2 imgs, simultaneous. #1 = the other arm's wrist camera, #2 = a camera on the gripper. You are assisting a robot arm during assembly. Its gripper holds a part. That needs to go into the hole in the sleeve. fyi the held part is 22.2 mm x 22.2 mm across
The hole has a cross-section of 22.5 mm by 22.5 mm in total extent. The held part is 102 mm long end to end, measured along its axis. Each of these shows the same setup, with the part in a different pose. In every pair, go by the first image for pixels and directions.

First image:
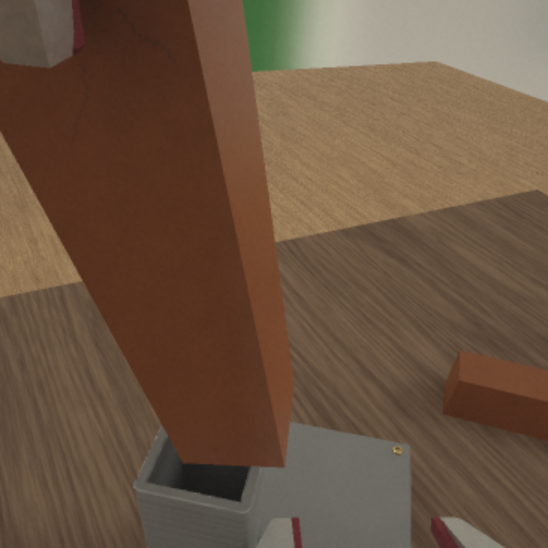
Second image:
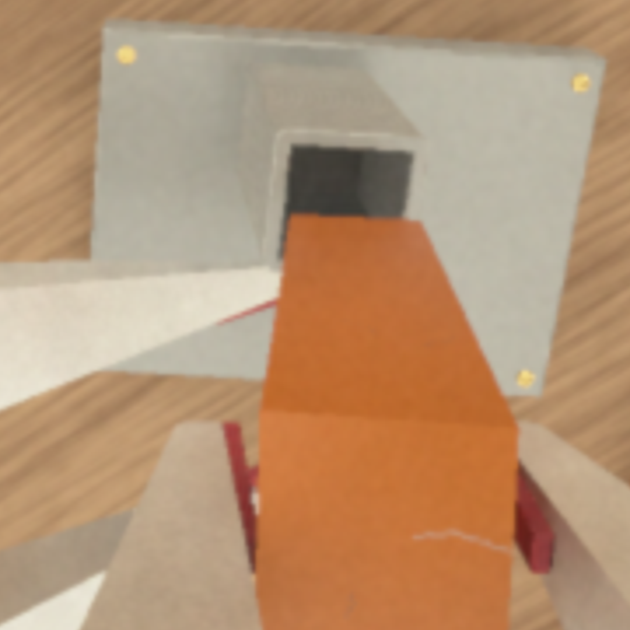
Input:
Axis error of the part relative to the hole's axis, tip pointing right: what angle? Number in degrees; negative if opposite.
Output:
12
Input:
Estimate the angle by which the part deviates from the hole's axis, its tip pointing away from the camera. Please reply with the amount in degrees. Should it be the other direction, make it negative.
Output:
8
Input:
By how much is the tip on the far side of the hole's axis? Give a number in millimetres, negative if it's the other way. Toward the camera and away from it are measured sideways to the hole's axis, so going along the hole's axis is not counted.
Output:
-2.4
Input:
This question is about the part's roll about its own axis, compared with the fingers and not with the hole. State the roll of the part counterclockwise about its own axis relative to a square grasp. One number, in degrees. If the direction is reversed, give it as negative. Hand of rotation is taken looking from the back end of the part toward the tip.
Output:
-1

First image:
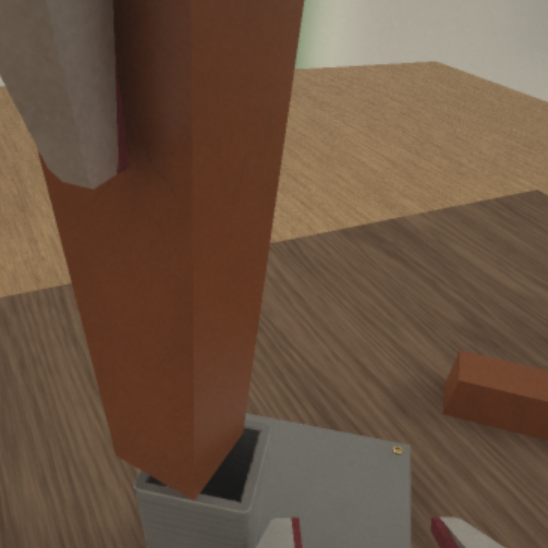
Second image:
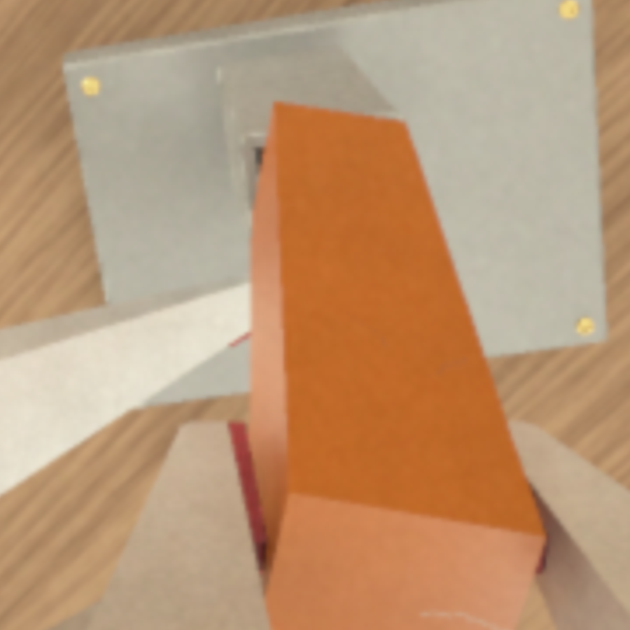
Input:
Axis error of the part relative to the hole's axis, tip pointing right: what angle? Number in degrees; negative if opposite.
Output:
-1
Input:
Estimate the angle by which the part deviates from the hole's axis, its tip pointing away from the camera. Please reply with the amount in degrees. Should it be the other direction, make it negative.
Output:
8
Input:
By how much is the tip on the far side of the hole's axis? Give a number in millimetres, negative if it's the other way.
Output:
1.9
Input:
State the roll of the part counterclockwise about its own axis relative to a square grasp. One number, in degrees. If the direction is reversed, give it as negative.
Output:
-8

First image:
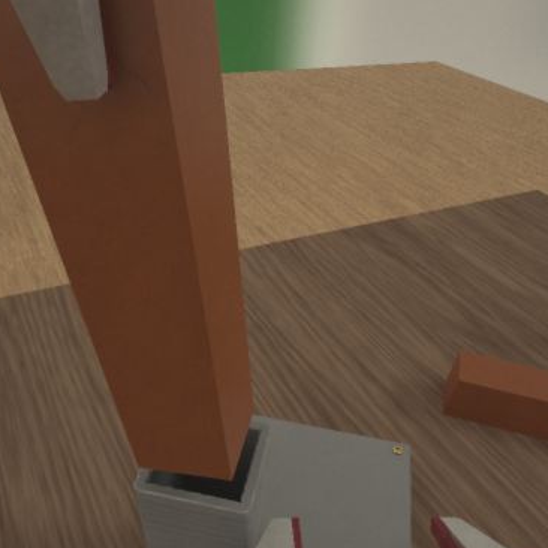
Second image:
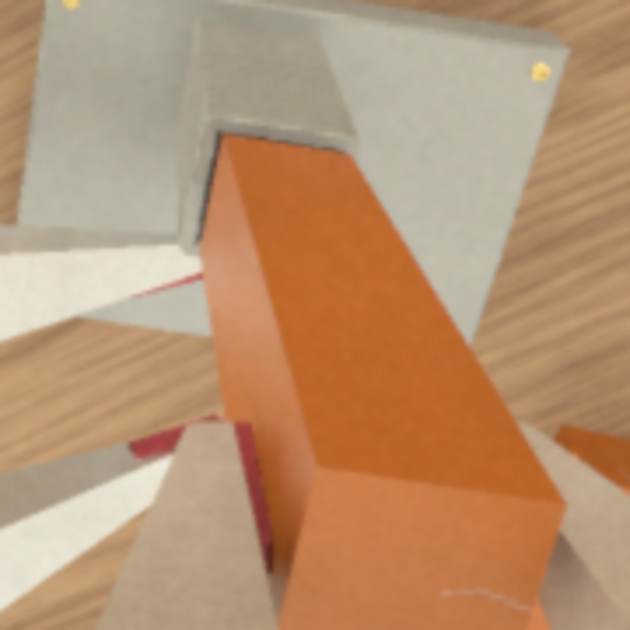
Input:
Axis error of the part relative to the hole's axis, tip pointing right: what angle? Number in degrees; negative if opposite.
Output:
7
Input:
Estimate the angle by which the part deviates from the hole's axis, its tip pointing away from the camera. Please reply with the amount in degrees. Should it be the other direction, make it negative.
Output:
-3
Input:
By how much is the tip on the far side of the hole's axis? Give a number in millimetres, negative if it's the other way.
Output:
0.7
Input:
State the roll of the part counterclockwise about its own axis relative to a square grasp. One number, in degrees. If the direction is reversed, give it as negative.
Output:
-10

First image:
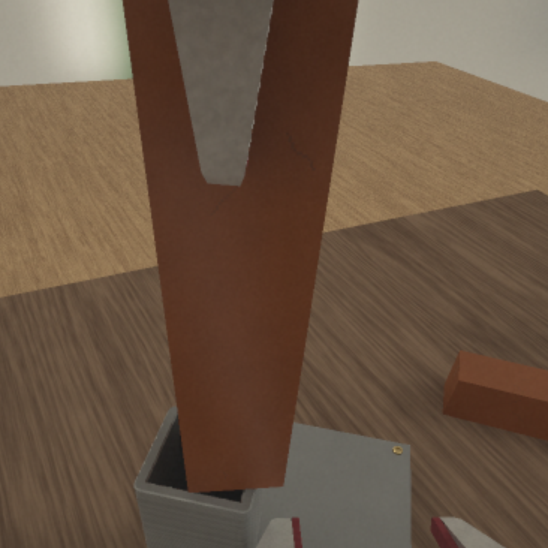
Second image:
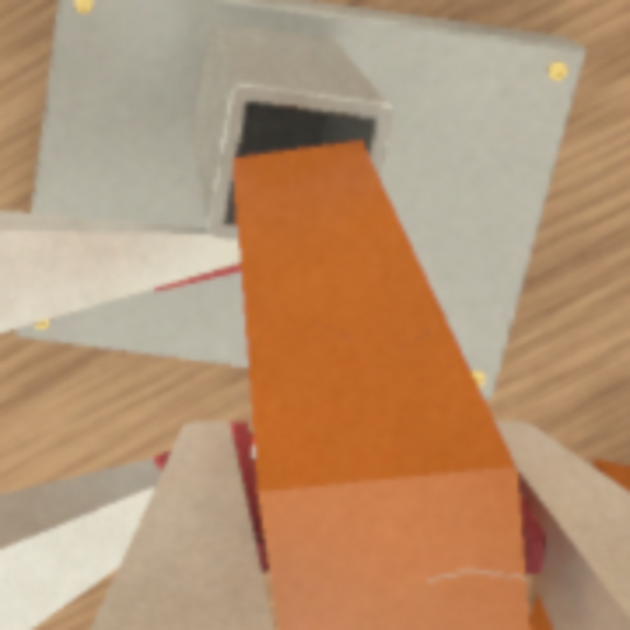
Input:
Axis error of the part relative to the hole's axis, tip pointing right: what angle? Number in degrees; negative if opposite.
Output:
1
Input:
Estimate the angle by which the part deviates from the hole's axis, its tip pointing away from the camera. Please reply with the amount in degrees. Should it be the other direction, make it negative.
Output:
4
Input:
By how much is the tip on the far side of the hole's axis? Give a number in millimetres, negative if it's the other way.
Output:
0.2
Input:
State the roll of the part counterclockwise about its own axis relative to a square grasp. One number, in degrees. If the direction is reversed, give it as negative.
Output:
9
